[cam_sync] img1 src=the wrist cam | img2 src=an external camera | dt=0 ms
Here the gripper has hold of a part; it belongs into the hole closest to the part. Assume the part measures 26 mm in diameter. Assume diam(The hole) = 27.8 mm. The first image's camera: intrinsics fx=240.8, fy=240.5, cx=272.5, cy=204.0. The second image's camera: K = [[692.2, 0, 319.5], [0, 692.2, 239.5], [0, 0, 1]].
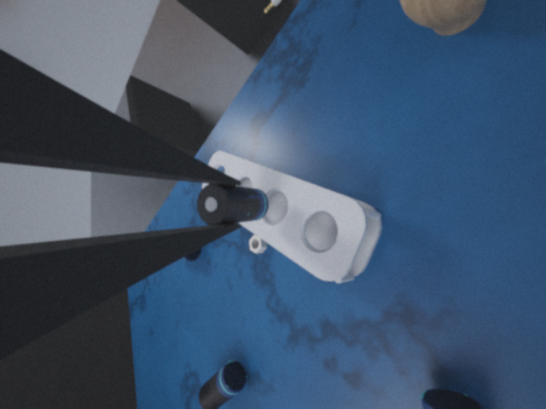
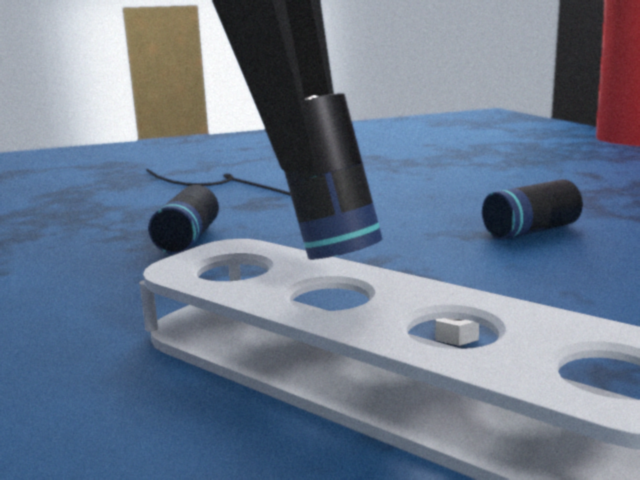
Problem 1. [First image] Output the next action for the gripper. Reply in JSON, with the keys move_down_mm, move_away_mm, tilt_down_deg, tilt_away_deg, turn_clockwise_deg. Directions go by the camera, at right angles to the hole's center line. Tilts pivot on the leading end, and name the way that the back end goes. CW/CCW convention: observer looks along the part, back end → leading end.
{"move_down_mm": -0.9, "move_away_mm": -5.9, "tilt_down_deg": -5, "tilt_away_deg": 17, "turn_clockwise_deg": 0}
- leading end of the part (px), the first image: (254, 204)
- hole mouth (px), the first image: (273, 206)
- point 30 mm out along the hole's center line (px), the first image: (246, 201)
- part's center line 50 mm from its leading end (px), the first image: (212, 204)
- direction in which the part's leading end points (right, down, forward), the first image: [0.45, 0.00, 0.89]
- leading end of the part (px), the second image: (345, 249)
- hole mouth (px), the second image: (329, 292)
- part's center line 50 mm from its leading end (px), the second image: (306, 103)
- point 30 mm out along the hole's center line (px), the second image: (326, 208)
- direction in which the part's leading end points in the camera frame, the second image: [0.26, 0.96, 0.10]
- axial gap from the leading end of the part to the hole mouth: 1.61 cm
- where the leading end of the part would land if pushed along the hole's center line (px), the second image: (346, 293)
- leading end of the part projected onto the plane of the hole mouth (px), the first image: (268, 206)
